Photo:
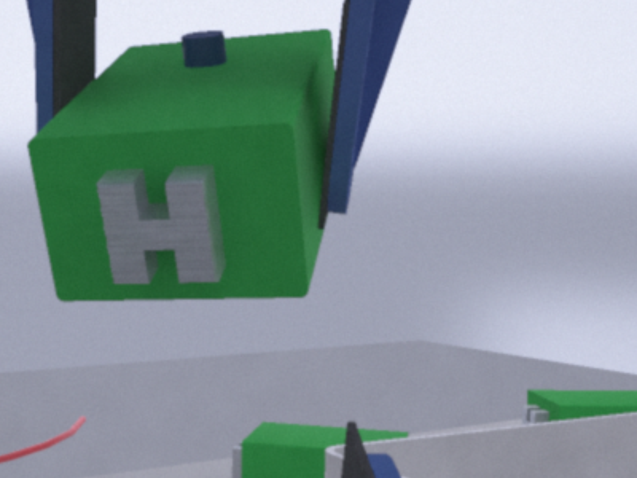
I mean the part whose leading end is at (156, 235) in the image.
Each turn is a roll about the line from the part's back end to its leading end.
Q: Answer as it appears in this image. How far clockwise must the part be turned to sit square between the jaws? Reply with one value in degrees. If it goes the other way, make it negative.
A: +10

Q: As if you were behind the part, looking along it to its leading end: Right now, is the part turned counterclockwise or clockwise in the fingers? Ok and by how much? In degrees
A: Clockwise, 10 degrees

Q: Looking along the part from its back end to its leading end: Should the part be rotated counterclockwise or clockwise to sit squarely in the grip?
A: Counterclockwise

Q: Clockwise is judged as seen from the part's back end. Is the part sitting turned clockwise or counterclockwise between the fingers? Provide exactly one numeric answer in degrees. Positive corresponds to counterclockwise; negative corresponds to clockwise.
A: -10
